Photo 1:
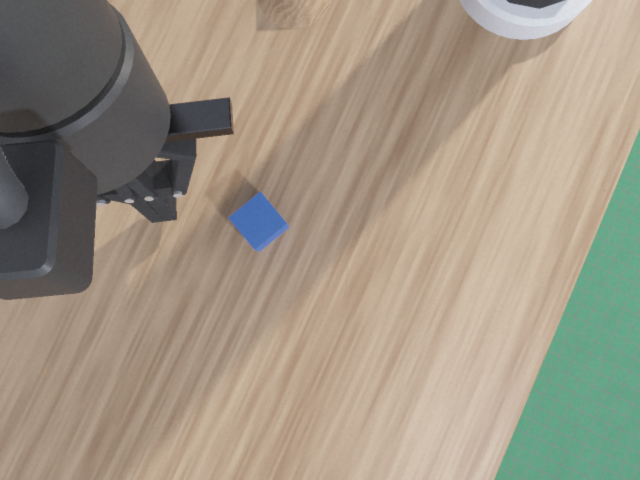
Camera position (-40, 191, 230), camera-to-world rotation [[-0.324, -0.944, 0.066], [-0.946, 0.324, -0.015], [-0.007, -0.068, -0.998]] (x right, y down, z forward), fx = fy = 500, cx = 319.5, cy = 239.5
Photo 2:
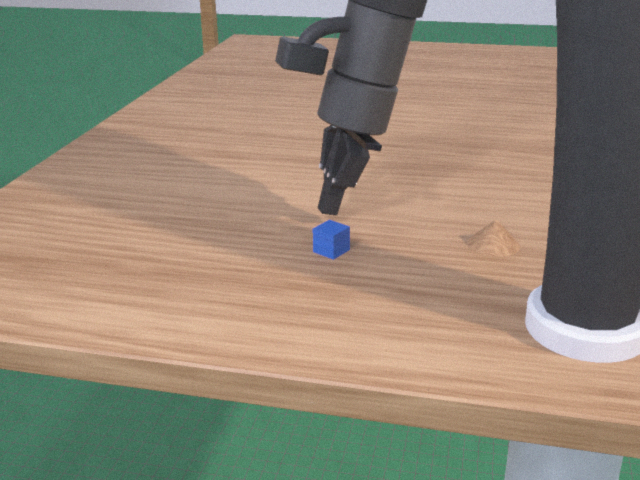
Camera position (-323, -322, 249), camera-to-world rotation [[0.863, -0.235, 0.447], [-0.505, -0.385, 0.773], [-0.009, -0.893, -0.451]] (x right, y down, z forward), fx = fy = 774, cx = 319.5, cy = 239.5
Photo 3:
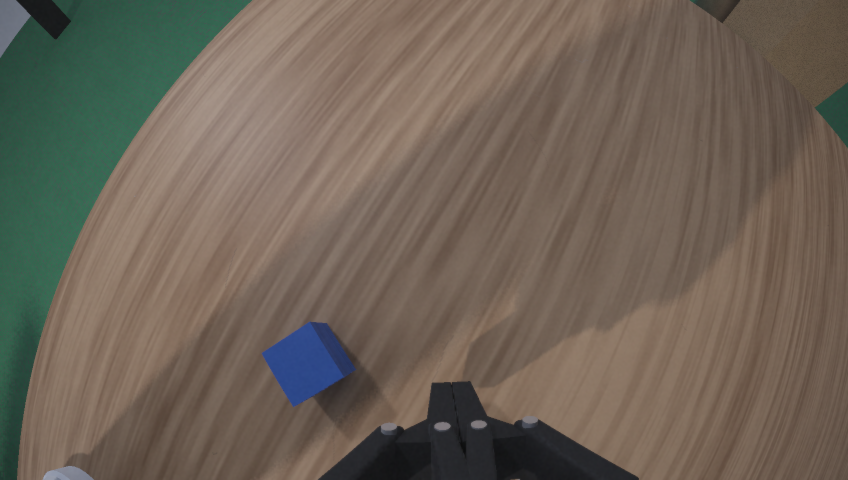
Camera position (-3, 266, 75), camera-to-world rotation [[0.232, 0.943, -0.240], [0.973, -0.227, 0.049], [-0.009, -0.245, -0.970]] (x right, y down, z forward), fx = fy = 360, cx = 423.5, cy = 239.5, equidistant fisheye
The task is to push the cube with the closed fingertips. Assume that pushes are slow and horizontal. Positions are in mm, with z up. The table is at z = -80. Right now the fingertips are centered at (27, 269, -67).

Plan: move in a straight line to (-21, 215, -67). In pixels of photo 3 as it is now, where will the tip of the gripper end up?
(295, 310)

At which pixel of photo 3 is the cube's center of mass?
(310, 362)

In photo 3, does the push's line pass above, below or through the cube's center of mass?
Above it

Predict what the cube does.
It slides, and turns counterclockwise by about 70° (seen from above).

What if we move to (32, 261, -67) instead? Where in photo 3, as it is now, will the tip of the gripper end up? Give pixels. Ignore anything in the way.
(433, 415)

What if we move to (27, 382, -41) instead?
(717, 314)
